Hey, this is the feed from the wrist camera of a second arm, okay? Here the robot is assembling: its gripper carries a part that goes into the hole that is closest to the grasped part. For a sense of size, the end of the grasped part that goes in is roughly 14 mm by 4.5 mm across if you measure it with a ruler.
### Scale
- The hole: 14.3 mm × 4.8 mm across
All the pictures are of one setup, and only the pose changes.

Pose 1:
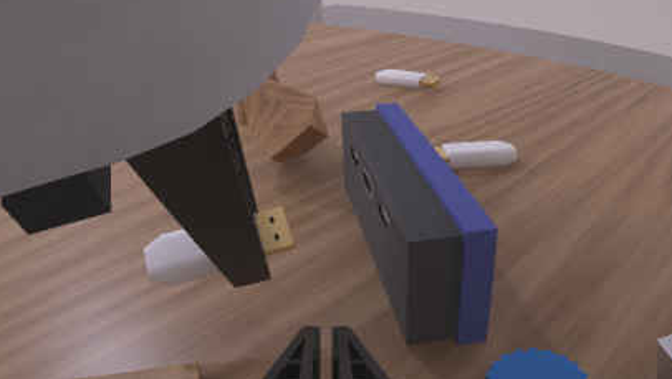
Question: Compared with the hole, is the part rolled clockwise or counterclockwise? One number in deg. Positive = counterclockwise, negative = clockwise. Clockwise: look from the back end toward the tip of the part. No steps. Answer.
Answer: -29
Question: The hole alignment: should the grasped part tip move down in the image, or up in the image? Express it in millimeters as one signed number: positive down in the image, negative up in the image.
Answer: 0
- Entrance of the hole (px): (383,216)
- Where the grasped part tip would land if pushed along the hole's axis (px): (384,217)
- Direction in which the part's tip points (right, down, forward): [0.96, -0.25, 0.11]

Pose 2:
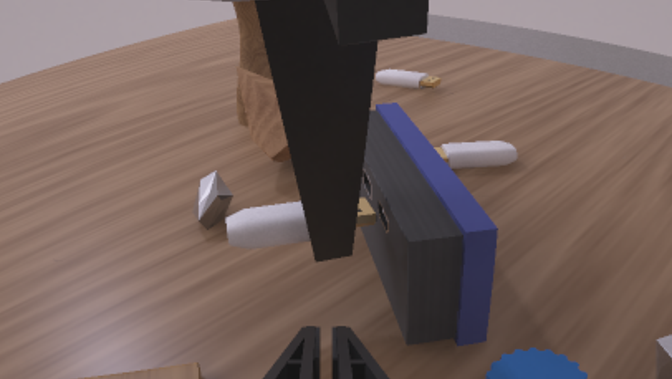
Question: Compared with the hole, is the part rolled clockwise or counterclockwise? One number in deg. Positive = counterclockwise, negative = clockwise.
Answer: +6
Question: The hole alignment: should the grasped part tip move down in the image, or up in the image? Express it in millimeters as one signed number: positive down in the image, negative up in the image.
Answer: +2
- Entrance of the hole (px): (383,216)
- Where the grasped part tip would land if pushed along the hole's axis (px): (383,210)
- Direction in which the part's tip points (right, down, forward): [0.98, -0.14, 0.12]

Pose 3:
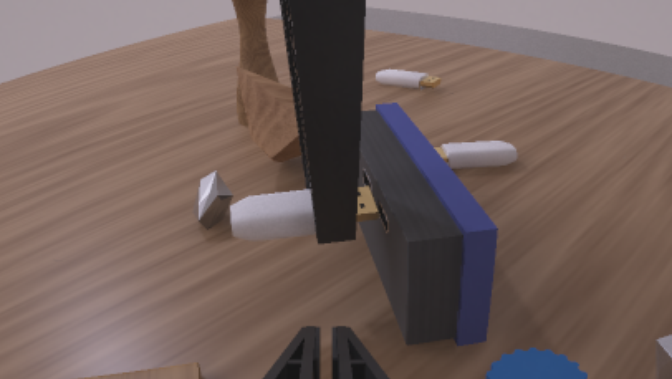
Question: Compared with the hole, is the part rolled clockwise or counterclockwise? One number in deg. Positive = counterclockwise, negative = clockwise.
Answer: -9
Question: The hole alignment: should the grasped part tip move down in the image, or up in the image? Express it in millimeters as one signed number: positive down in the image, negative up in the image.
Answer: +4
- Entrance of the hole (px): (383,216)
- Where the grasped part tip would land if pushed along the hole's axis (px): (381,203)
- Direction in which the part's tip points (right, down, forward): [0.99, -0.12, 0.09]

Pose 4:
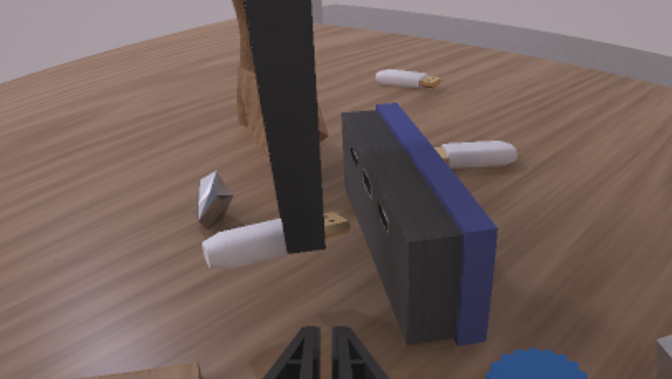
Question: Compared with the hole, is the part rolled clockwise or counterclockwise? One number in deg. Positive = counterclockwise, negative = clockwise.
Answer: +13
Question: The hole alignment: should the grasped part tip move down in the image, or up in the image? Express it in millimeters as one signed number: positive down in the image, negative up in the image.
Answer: 0
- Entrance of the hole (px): (383,216)
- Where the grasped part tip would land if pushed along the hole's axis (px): (380,218)
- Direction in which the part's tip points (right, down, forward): [0.93, -0.22, 0.29]
